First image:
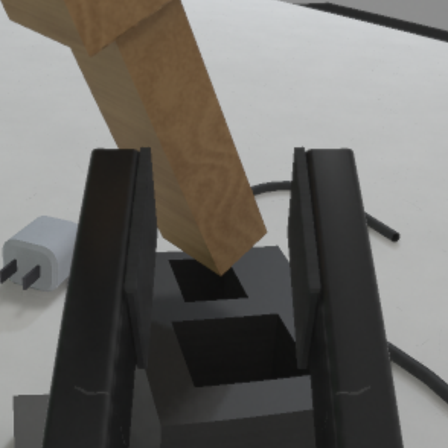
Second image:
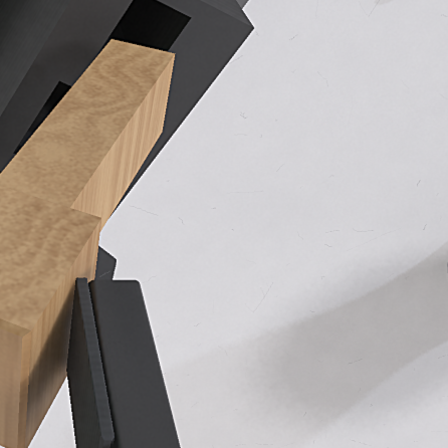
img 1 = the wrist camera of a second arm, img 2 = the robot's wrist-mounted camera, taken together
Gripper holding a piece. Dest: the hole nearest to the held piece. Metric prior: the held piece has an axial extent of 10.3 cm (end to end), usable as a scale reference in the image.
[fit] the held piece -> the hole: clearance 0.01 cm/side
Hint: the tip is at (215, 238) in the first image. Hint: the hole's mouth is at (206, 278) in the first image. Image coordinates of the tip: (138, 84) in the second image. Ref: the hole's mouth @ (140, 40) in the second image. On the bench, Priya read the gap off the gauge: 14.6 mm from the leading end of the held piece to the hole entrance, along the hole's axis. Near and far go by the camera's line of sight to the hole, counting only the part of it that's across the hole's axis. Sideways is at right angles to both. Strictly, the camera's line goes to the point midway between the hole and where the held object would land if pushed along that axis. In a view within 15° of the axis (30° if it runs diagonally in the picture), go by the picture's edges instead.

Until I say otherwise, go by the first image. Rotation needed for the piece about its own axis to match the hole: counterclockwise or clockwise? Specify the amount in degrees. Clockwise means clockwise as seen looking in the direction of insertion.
27° clockwise
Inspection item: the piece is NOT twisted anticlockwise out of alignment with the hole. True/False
False
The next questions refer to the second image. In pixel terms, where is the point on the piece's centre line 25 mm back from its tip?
(103, 133)
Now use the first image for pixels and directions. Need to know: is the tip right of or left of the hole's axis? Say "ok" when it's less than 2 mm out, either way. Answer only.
ok
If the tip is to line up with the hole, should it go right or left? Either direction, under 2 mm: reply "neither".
neither
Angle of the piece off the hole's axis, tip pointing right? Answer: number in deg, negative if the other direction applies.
19
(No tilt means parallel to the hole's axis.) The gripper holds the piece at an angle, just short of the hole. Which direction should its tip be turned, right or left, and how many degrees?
Left, 19 degrees
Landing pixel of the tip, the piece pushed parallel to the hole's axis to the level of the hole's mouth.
(212, 288)
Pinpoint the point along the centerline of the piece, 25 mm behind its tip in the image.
(183, 167)
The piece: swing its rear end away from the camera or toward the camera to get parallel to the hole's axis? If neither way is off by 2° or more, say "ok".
Away
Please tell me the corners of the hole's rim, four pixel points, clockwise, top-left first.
(168, 260), (226, 256), (248, 297), (184, 302)
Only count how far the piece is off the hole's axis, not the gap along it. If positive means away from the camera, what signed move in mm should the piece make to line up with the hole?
+5.3 mm
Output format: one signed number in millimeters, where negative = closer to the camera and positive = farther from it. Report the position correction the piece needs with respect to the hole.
5.3
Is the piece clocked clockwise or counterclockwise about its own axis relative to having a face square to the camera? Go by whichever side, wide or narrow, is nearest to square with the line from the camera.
Counterclockwise
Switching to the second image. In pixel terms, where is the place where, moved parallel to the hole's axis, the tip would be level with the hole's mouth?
(129, 57)
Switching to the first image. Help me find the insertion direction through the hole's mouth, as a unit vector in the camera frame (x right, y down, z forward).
[-0.06, 0.97, 0.23]
